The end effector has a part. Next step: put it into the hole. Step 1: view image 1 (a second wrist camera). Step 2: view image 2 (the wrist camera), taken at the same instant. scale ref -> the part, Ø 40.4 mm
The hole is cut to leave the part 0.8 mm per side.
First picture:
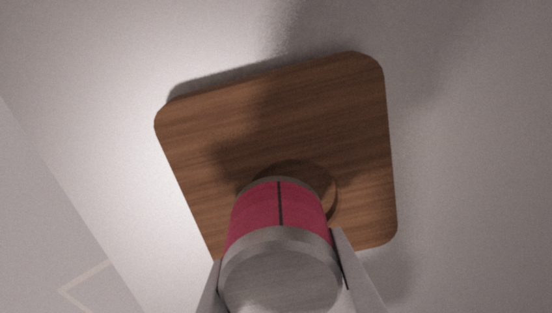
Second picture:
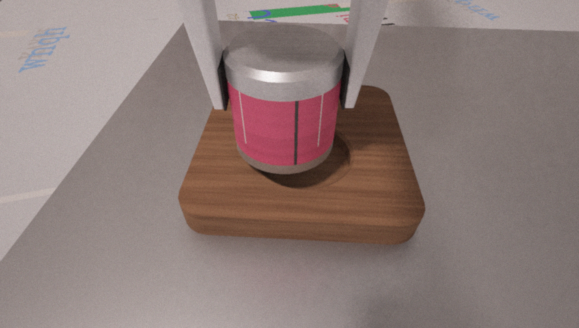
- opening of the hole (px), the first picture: [293, 202]
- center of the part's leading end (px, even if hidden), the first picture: [277, 213]
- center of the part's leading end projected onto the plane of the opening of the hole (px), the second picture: [284, 150]
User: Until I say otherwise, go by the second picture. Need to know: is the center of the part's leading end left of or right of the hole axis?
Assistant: left
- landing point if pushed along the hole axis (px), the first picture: [276, 207]
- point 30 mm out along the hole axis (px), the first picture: [300, 249]
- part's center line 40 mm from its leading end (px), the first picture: [280, 287]
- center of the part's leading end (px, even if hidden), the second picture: [284, 142]
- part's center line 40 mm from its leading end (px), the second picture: [283, 52]
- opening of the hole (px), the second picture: [302, 150]
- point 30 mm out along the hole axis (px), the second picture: [306, 90]
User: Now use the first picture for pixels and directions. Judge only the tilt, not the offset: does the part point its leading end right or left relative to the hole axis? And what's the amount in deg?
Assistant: right, 0.6°
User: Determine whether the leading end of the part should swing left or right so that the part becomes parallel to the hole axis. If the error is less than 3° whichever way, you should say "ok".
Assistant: ok
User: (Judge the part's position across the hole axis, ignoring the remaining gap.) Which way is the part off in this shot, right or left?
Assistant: It's off to the left.
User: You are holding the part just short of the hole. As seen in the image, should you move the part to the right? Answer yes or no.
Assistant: Yes
